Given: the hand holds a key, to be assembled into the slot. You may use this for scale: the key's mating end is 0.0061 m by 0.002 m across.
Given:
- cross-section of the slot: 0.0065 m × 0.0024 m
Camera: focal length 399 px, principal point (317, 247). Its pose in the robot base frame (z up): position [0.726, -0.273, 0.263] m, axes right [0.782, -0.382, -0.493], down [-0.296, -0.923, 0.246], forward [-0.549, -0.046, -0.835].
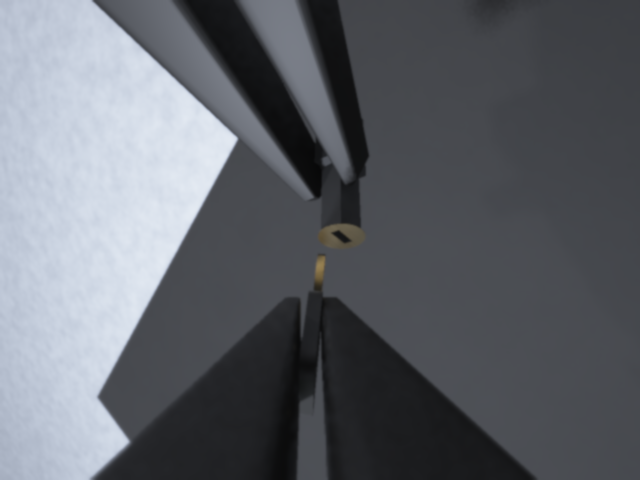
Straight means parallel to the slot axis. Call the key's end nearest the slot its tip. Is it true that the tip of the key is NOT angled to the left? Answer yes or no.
yes
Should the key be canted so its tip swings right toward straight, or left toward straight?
Left
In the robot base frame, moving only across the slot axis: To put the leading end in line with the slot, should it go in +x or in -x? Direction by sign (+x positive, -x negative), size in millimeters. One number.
10
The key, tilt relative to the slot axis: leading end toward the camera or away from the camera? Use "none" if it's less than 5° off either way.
Away
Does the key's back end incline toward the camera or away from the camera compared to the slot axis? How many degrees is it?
18.8° toward
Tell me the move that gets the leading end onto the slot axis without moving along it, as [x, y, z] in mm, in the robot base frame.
[9.8, 2.8, 3.4]
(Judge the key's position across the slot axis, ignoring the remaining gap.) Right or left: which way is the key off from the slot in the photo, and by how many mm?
Left, 5 mm
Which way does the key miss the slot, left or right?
left
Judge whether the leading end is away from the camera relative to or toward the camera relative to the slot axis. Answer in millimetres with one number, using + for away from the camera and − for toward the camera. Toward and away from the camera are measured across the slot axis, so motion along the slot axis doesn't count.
9
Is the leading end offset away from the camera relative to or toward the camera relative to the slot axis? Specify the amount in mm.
9 mm away
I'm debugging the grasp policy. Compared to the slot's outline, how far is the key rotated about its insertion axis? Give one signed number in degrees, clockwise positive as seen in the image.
36.3°
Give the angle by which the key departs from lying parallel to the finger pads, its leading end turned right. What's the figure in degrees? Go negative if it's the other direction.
5.8
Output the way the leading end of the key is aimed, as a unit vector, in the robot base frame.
[-0.15, 0.54, -0.83]
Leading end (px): (321, 256)
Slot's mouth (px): (341, 236)
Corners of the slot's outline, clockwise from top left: (330, 232), (338, 229), (352, 240), (344, 243)
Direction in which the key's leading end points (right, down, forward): [0.08, -0.66, 0.75]
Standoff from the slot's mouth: 1 mm
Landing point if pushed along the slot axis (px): (321, 254)
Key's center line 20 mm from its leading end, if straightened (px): (320, 327)
